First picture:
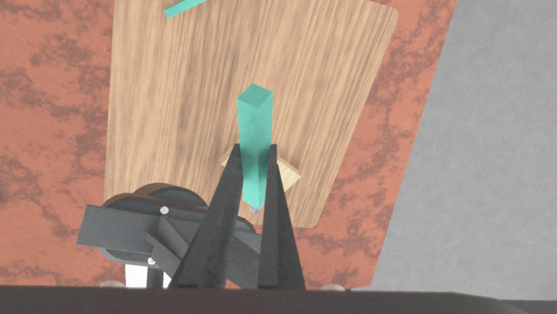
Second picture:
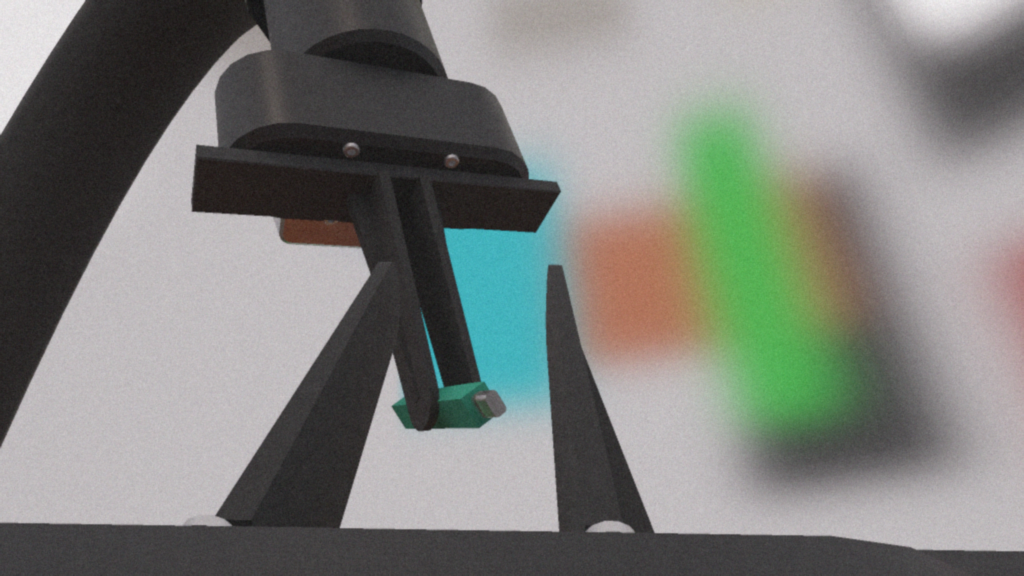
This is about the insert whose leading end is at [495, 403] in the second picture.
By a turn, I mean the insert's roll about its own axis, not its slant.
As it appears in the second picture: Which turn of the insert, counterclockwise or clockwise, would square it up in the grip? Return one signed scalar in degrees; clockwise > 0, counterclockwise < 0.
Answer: 30.6

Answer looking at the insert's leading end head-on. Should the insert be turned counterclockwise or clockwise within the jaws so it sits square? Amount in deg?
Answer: Clockwise, 30.6°
